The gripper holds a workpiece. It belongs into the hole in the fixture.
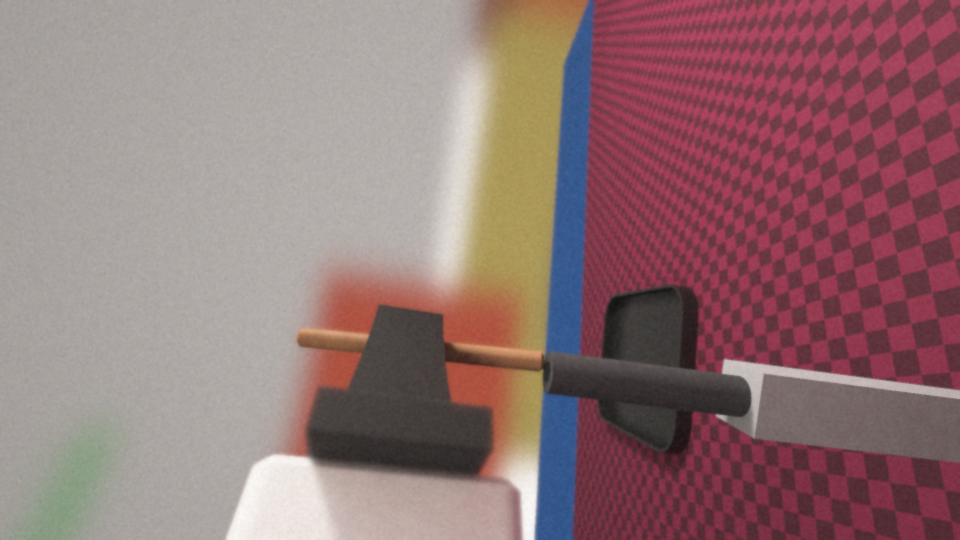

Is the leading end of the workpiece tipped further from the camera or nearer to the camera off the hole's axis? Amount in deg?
Nearer, 8°
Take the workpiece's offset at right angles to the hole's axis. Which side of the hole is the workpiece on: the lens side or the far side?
the far side
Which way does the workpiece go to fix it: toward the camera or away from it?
Toward the camera, 3.6 mm.
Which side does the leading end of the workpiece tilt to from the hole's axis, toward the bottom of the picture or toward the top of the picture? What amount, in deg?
Up, 1°
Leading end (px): [543, 362]
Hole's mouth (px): [547, 372]
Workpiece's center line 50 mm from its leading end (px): [346, 341]
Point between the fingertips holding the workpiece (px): [407, 330]
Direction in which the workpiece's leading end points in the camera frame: [0.99, 0.09, -0.04]
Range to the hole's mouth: 11.3 cm
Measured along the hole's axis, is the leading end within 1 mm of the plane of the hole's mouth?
Yes
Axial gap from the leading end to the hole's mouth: 0.4 mm
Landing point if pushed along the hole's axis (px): [544, 362]
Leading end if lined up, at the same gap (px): [546, 372]
